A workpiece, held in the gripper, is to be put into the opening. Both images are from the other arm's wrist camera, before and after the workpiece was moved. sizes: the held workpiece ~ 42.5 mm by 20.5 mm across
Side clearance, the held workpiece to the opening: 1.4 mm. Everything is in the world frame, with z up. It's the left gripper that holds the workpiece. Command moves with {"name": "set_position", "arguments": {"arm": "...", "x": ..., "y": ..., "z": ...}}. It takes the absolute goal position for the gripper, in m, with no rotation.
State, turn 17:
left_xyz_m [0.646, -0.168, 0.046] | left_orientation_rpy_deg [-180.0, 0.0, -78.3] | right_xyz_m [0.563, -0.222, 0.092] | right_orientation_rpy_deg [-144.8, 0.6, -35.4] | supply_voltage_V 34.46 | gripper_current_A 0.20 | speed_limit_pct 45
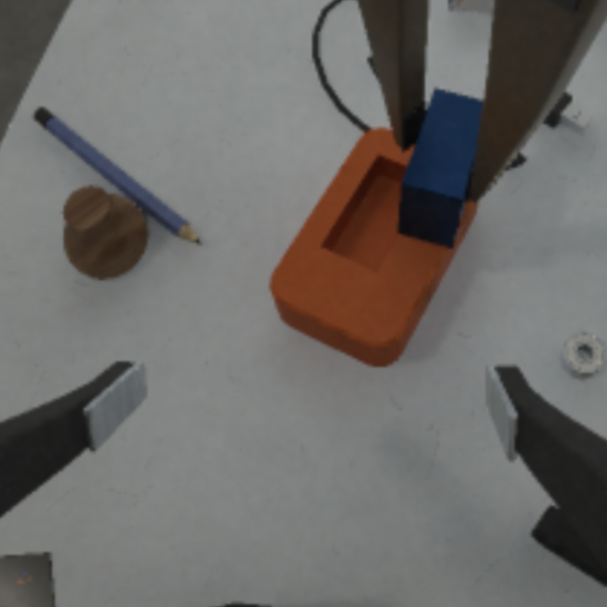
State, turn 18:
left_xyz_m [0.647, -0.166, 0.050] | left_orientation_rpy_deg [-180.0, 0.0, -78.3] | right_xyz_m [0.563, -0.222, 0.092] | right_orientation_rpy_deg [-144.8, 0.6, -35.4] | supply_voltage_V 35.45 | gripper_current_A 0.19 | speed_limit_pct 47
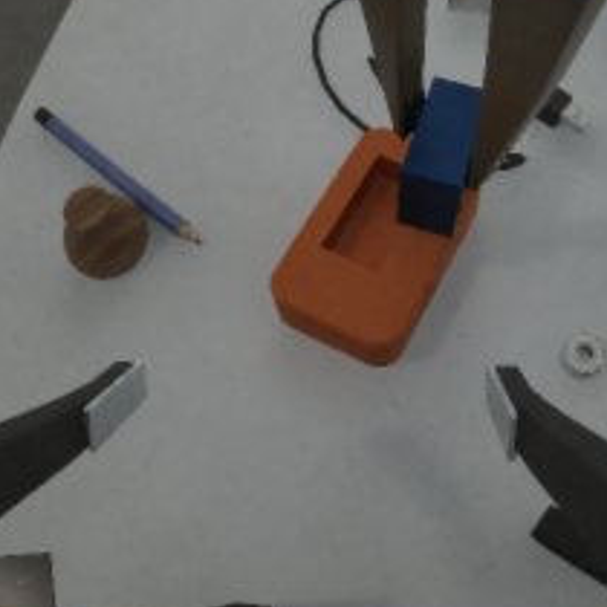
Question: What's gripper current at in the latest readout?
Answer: 0.19 A
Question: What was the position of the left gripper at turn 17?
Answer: [0.646, -0.168, 0.046]
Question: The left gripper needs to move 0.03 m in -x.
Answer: {"name": "set_position", "arguments": {"arm": "left", "x": 0.617, "y": -0.166, "z": 0.050}}
